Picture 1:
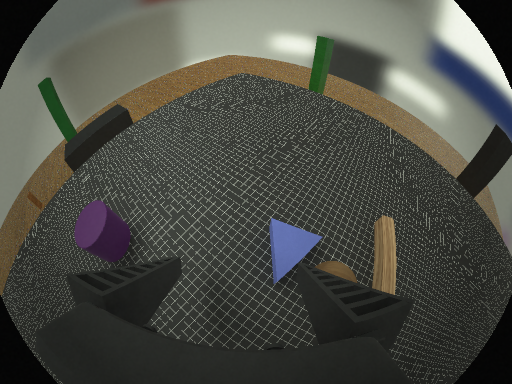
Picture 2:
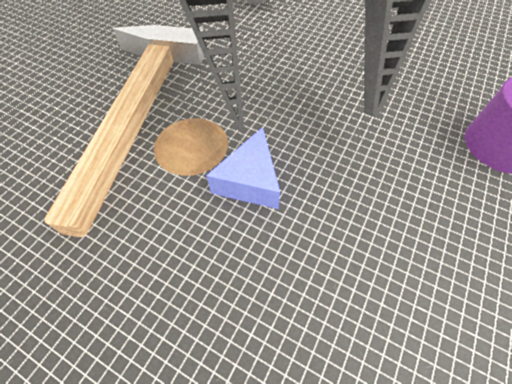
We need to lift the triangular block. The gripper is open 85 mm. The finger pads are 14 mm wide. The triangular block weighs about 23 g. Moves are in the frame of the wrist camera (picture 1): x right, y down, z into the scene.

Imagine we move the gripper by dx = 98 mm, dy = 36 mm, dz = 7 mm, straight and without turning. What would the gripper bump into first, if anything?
The wooden cone

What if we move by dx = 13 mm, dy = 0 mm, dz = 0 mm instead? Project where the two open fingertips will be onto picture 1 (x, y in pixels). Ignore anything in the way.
(197, 267) and (314, 270)

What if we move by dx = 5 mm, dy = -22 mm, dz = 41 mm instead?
(202, 227) and (294, 230)

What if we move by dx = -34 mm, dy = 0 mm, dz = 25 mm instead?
(159, 250) and (250, 260)

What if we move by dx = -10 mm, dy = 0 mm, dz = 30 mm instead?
(183, 251) and (277, 257)
